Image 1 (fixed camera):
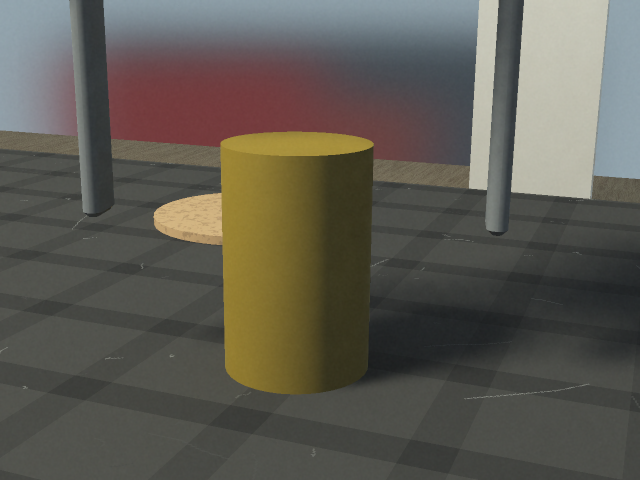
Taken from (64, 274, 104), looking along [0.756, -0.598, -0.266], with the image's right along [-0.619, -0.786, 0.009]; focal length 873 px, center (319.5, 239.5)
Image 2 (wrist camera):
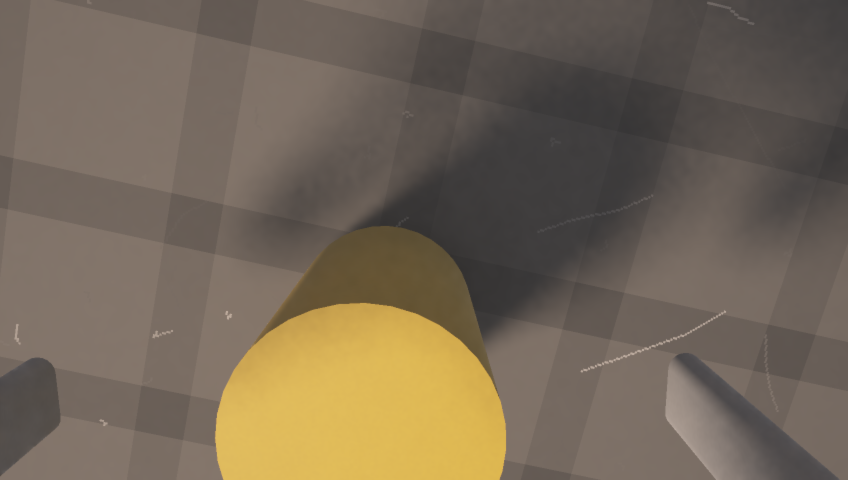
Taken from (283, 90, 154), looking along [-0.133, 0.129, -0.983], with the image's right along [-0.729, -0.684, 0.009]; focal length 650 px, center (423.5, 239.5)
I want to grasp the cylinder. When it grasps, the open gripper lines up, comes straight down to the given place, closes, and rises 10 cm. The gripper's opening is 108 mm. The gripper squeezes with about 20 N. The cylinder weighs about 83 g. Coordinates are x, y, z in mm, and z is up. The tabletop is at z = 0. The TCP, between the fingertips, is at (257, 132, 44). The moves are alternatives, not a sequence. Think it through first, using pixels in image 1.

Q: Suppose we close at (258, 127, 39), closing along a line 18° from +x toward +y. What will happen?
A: Open fingertips: (165, 208) and (474, 266)
Their height above the table: 39 mm
Way in: clear.
The fingers overlap it by 27 mm from their tips.
Width at the pads: 41 mm
Once gripped, the pads press on it head-on.
Weight: about 83 g
Center of mass: (297, 256), 3 mm horizontally from the middle of where it's gripped
The pads can hold that.
Answer: It's held firmly, and lifts cleanly.

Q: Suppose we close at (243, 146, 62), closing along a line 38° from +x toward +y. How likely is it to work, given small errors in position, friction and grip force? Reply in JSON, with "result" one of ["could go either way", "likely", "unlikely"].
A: Open fingertips: (86, 161) and (493, 184)
Their height above the table: 62 mm
Way in: clear.
The fingers overlap it by 4 mm from their tips.
They meet a corner or a slope.
That's too steep for friction to hold.
Answer: {"result": "unlikely"}
